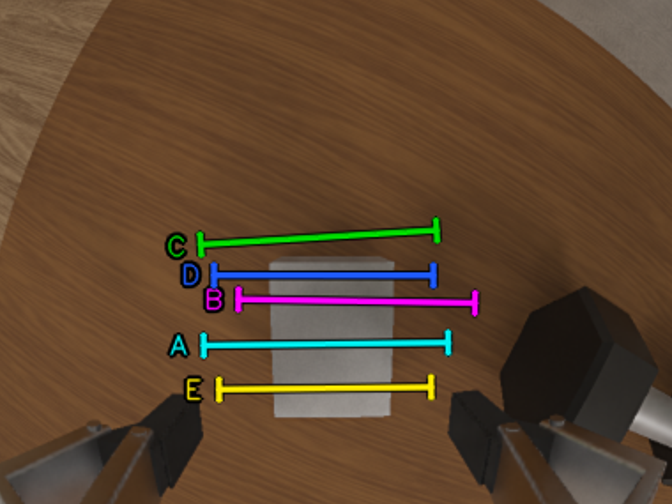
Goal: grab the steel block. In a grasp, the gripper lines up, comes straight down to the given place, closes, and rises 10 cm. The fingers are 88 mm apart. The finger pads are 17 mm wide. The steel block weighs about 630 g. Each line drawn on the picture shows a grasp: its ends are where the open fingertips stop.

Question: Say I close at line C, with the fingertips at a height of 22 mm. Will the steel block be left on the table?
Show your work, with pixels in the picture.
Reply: Open fingertips: (200, 244) and (436, 230)
Way in: clear.
The fingers overlap it by 13 mm from their tips.
They meet a corner or a slope.
That's too steep for friction to hold.
Answer: Yes
